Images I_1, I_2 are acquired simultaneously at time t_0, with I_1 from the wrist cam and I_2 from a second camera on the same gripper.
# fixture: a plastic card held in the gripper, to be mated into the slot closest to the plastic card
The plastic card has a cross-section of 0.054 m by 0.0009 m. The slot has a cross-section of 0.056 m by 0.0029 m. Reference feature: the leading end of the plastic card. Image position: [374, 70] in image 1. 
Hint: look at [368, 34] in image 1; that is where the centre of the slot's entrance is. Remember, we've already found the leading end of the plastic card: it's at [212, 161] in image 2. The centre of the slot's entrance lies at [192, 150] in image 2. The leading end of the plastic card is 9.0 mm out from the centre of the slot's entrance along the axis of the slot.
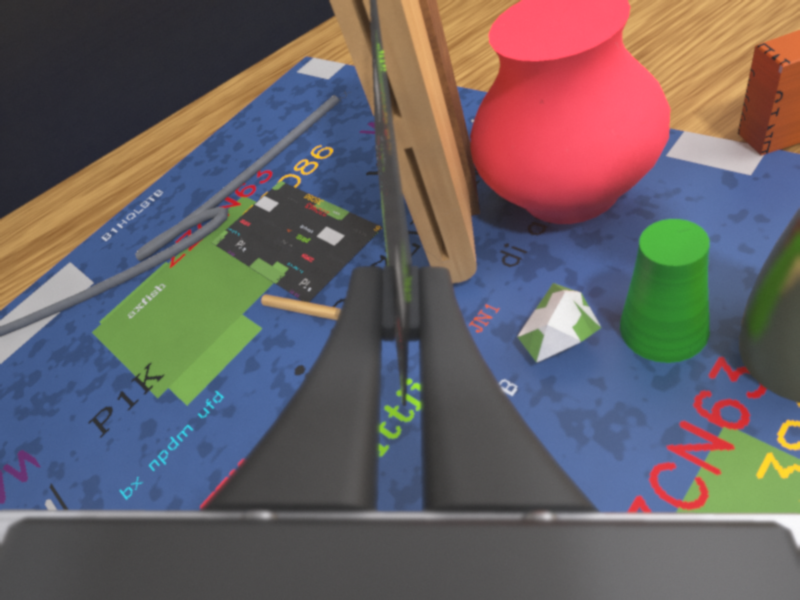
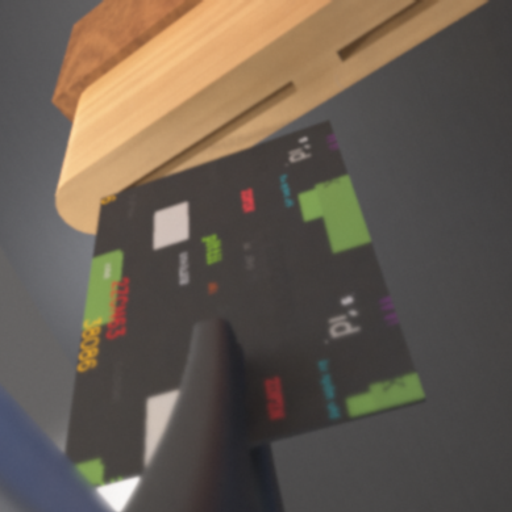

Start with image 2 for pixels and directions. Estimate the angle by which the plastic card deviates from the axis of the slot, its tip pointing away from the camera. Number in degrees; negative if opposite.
+7.3
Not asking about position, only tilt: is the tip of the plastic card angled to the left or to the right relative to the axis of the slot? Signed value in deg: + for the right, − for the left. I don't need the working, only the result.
-2.7
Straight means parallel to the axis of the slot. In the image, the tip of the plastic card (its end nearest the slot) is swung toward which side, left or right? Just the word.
left
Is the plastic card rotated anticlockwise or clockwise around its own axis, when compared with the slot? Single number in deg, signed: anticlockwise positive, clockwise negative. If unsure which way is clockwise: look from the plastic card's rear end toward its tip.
-16.7
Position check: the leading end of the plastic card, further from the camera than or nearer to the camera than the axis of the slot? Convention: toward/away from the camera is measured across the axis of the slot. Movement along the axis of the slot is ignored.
nearer
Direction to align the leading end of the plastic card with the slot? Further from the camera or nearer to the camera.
further
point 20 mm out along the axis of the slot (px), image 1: [365, 72]
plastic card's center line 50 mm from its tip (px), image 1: [389, 207]
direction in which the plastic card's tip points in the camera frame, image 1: [-0.10, -0.83, 0.55]
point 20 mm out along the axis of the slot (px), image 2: [189, 203]
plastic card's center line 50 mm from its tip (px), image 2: [222, 296]
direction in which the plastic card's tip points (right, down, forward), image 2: [-0.05, -0.70, 0.71]
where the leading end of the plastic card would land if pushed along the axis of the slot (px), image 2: [212, 138]
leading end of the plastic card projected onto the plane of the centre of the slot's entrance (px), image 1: [375, 53]
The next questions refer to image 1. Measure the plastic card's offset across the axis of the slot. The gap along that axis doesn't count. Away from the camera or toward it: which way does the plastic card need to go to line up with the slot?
toward
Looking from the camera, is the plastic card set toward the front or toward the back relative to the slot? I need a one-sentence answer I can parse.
It is set toward the back.
